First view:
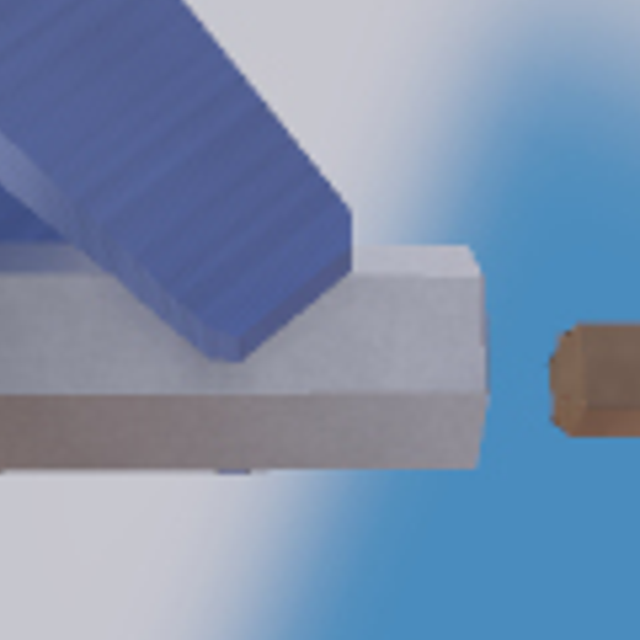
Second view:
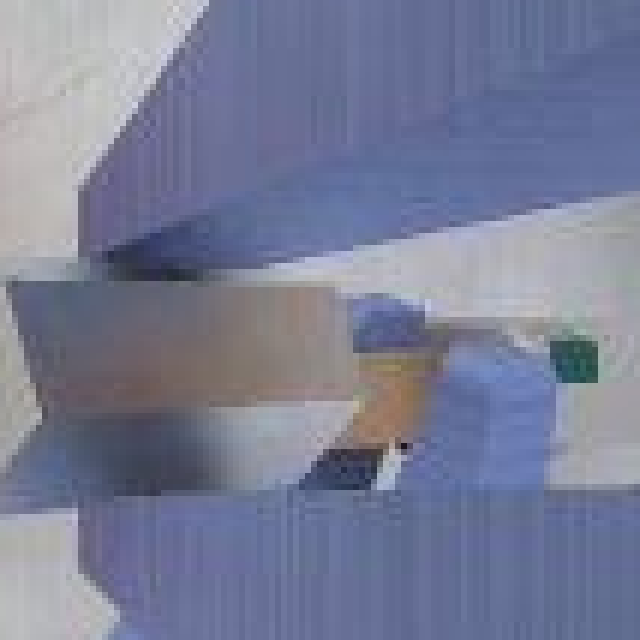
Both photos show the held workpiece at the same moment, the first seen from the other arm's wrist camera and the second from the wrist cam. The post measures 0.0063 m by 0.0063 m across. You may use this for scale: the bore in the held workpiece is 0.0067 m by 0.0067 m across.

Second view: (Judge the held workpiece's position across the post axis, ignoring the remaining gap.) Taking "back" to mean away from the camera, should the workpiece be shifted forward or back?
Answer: back

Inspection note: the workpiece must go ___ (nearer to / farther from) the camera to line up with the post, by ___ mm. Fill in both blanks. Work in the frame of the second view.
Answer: Farther from, 2.8 mm

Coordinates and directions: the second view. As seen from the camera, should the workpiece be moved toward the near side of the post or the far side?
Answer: far

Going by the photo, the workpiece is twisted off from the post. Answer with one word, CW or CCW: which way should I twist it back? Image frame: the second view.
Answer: CW

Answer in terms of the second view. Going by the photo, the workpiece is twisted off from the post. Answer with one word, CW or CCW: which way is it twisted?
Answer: CCW

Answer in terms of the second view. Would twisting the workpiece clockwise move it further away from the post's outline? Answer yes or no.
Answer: No

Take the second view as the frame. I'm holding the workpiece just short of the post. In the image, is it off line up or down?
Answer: up

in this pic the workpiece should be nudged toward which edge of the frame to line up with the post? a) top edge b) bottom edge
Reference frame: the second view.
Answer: b

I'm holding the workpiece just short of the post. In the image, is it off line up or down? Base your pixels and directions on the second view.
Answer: up
